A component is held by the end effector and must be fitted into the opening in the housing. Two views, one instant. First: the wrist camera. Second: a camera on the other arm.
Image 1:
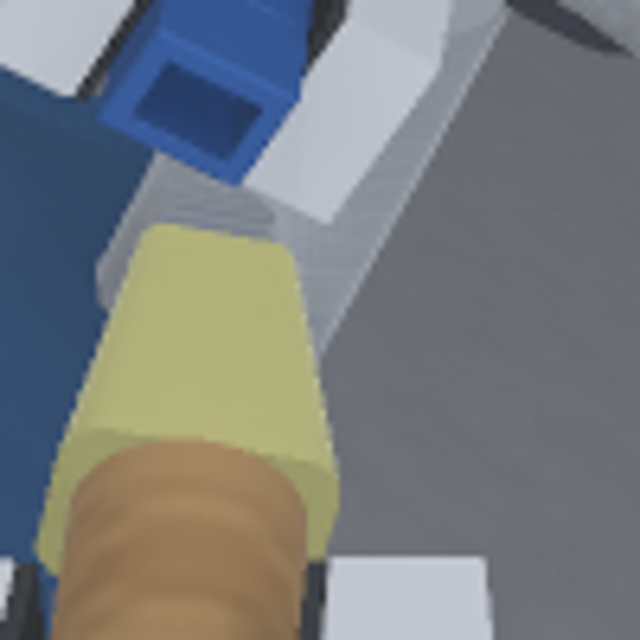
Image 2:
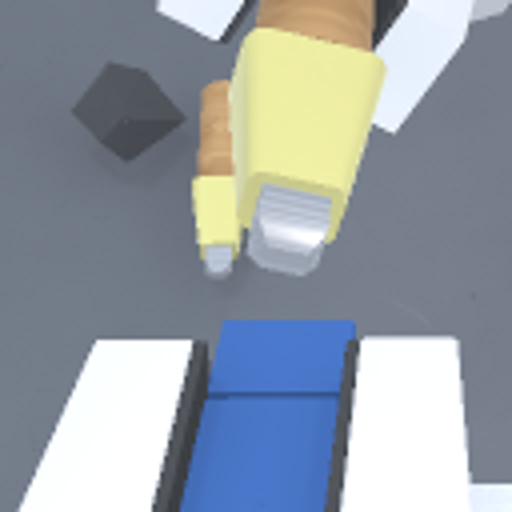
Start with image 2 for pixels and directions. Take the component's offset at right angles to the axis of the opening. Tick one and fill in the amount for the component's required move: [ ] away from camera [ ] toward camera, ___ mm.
Away from camera, 1 mm

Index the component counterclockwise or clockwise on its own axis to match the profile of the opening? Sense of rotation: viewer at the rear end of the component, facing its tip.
Clockwise

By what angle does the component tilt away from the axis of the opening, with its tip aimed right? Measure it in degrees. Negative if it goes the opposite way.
2

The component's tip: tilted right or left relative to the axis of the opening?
Right

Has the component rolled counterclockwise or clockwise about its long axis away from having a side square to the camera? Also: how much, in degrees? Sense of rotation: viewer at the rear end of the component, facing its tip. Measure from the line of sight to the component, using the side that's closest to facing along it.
8° counterclockwise
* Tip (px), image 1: (218, 203)
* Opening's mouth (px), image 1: (197, 112)
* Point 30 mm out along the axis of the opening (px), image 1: (143, 418)
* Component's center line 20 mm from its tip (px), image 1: (197, 424)
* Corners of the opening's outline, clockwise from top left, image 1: (168, 61), (264, 108), (226, 163), (131, 116)
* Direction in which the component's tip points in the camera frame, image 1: [-0.08, -0.49, 0.87]
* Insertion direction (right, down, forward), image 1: [-0.05, -0.48, 0.88]
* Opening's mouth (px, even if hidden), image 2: (292, 357)
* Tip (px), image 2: (285, 260)
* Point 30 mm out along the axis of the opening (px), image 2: (329, 139)
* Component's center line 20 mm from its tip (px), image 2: (302, 126)
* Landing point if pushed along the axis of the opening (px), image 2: (269, 344)
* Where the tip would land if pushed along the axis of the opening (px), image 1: (232, 110)
